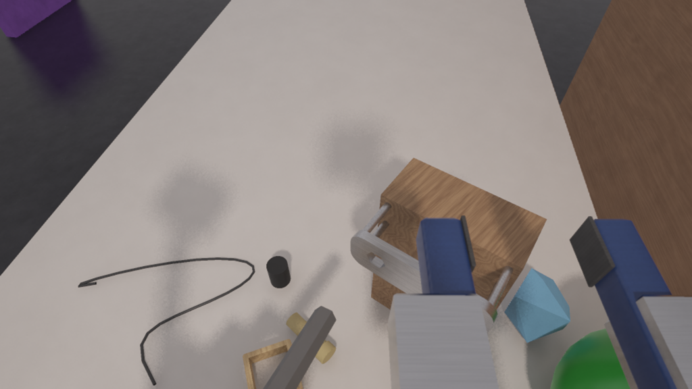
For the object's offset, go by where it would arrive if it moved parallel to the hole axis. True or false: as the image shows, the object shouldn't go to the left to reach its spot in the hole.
True

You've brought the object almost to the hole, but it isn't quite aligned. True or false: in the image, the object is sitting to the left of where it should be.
True

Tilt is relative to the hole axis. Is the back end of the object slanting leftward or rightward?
It slants rightward.

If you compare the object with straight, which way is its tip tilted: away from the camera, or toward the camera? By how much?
Away from the camera, 17.4 degrees

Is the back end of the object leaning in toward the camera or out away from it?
toward
